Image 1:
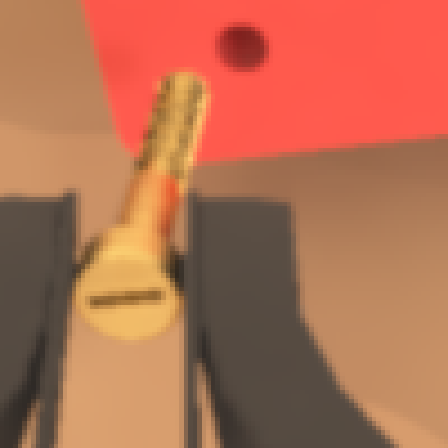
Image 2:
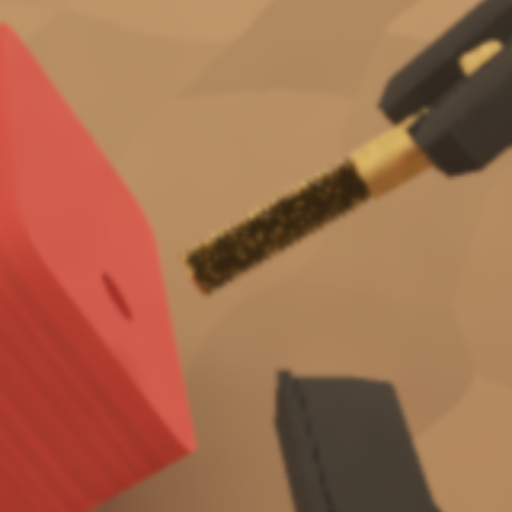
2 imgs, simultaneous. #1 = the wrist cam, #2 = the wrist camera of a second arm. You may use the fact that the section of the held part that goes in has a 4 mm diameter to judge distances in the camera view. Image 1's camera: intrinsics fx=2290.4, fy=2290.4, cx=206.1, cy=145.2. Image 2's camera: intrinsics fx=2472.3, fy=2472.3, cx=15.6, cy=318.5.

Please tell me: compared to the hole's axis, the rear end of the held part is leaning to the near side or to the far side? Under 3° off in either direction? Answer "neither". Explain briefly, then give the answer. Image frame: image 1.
If it were straight, the held part would be seen about 31° from end-on
It's seen about 31° from end-on
Its rear end leans 31 - 31 = 0°
Answer: neither

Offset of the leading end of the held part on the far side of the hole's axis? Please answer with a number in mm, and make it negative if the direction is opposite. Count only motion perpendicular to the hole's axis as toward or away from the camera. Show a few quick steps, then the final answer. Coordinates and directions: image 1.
Image 1: tip at x=183, y=91, hole at x=241, y=48
Image 2: tip at x=193, y=275, hole at x=117, y=297
Let g be the gap along the axis, d the offset away from image 1's camera, and s the offset to the right in image 1
s ≈ -3.5 mm
In image 1 it looks 4.3 mm out along the axis: 0.49 g + 0.87 d + 0.02 s = 4.3
In image 2 it looks 5.7 mm out along the axis: 0.98 g + 0.2 s = 5.7
Solving: g = 6.5 mm, d = 1.3 mm
Answer: 1.3

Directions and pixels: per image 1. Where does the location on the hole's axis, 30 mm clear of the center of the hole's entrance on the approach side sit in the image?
x=186, y=258

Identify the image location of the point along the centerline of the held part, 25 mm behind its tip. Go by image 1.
x=132, y=275

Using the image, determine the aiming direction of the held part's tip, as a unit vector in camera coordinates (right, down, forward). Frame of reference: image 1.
[0.13, -0.52, 0.85]

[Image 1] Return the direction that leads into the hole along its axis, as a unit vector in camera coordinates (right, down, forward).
[0.14, -0.51, 0.85]

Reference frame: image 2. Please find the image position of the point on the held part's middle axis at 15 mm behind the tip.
x=369, y=173

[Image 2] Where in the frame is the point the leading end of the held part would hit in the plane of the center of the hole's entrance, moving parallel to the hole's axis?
x=119, y=318

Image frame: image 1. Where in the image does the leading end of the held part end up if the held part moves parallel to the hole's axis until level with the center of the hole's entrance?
x=195, y=51

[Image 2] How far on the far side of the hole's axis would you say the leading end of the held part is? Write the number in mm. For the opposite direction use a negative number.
-3.4

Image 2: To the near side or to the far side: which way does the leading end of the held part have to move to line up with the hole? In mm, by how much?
far side, 3.4 mm
